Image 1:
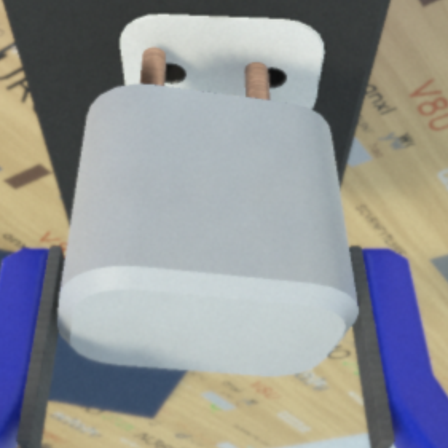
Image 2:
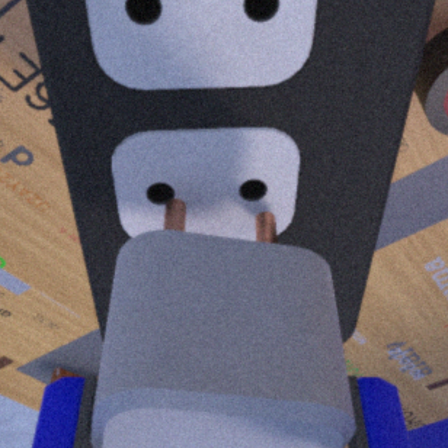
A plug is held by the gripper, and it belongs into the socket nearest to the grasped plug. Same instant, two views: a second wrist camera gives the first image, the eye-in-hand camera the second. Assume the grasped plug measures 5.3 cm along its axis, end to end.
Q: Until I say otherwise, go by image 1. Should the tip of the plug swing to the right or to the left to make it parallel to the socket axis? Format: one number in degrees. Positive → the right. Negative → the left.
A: +3
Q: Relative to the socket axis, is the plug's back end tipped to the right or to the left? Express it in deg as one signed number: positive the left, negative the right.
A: -3
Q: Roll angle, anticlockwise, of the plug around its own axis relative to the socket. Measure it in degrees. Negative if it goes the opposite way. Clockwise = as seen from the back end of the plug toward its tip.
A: -11
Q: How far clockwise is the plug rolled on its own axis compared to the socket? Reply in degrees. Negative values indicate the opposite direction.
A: +11
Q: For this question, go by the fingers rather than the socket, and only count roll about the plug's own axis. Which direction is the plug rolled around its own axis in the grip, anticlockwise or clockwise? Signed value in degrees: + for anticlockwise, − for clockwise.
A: -11
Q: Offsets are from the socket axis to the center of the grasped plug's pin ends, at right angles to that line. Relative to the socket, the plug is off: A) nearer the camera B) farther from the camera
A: A
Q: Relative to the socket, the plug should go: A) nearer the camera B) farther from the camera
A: B
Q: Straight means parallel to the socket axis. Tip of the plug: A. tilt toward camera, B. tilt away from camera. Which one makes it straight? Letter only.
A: A
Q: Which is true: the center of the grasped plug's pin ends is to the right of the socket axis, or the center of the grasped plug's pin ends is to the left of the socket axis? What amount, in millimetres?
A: 3 mm left
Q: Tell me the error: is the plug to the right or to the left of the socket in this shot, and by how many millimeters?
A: To the left, 3 millimeters
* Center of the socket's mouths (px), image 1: (220,75)
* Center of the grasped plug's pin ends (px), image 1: (205,61)
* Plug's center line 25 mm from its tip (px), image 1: (205,170)
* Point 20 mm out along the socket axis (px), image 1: (215,162)
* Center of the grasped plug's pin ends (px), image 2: (221,211)
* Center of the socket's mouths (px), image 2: (207,192)
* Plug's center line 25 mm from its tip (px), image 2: (221,305)
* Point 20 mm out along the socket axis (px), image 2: (211,260)
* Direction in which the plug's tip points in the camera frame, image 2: [0.00, -0.73, 0.68]
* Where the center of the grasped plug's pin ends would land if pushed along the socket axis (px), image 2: (220,208)
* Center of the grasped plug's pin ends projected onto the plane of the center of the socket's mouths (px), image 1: (205,58)
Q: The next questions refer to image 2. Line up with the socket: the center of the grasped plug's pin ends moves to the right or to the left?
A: Left
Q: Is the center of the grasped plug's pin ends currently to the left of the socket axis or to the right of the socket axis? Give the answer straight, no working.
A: Right
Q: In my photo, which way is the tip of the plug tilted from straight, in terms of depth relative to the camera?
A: Toward the camera
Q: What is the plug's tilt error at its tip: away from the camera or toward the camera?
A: The tip is off by 3° toward the camera.
